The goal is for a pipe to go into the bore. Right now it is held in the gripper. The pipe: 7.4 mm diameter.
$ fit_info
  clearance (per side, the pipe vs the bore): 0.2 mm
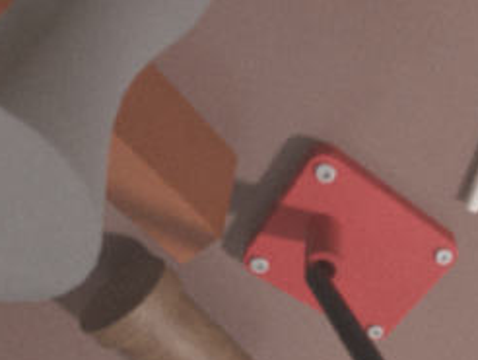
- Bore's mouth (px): (323, 270)
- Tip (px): (315, 276)
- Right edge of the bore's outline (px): (336, 271)
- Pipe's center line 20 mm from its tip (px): (334, 306)
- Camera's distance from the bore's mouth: 23.1 cm
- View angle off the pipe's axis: 29°
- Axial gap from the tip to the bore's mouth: 0.0031 m
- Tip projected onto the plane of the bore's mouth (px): (315, 270)

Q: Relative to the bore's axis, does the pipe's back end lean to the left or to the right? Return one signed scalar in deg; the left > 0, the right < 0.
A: -17

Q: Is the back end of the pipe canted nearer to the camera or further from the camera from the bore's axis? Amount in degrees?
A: 10° nearer
